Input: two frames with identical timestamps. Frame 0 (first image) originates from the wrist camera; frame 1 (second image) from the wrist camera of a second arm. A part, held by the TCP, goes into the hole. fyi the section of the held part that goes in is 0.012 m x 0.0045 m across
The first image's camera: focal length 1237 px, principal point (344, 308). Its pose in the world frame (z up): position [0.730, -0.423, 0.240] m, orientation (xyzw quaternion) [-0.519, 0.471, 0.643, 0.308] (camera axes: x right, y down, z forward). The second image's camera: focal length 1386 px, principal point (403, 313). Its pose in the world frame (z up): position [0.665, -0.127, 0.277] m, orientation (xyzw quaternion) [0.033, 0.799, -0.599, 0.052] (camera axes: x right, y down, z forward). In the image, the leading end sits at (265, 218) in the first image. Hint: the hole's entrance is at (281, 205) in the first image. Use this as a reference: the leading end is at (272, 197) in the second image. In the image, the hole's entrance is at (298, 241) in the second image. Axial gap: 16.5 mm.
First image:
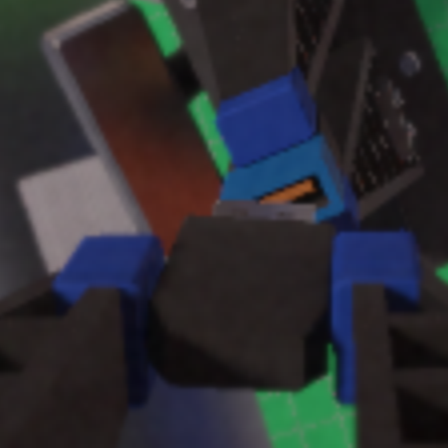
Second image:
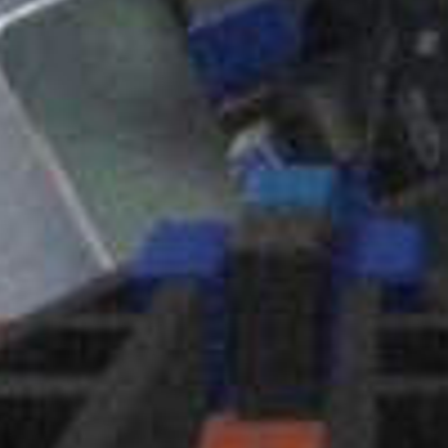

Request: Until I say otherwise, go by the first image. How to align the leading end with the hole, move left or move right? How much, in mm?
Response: right, 1.9 mm

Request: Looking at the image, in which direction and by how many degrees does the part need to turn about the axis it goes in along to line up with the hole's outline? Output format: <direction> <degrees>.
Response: counterclockwise 26

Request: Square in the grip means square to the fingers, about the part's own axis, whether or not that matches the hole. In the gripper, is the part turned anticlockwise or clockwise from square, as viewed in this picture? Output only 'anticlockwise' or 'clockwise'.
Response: clockwise
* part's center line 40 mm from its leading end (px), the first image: (238, 342)

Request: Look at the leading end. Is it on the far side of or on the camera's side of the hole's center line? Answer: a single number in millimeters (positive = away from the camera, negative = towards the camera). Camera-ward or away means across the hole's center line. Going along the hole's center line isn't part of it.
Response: -3.6

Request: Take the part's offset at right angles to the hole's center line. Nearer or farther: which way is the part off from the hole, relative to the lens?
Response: Nearer
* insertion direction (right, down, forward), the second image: [0.00, 0.36, -0.93]
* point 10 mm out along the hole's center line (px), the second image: (304, 212)
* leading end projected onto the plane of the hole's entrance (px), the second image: (257, 243)
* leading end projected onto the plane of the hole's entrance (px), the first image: (270, 179)
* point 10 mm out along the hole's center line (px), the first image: (279, 230)

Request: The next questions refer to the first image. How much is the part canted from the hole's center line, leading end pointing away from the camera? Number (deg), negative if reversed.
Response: +2

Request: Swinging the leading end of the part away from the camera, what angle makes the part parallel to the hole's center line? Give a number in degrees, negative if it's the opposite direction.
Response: -2

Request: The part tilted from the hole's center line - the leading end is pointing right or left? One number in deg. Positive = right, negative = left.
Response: +1
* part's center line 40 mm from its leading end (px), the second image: (285, 116)
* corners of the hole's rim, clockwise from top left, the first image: (232, 207), (316, 172), (330, 204), (247, 238)

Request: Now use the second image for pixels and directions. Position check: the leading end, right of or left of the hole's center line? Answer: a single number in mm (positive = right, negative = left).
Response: -3.8

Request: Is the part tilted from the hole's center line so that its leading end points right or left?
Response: right

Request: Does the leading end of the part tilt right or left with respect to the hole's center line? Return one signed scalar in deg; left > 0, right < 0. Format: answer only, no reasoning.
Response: -2
